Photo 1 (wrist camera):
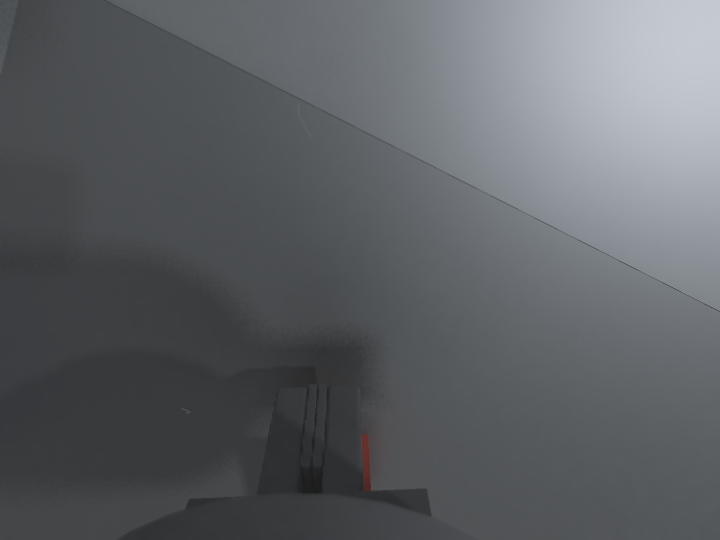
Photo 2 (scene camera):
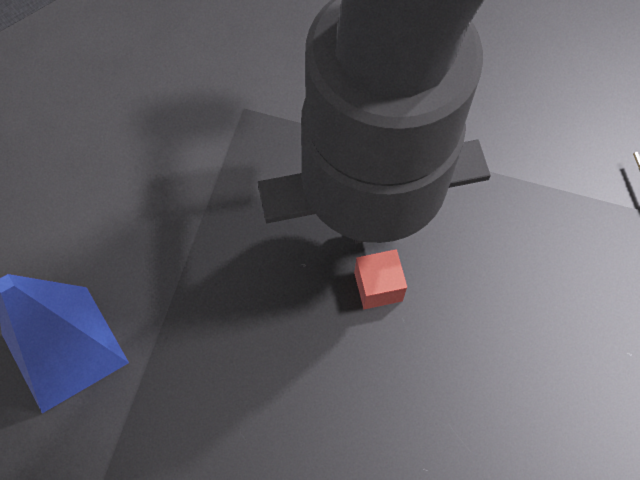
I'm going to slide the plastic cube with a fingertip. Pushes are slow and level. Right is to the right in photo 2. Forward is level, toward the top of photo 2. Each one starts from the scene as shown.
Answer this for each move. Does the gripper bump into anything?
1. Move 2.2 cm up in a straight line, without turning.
No.
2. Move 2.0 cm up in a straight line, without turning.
No.
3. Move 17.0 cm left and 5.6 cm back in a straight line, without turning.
Yes.
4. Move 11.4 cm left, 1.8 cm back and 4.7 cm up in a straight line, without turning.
No.
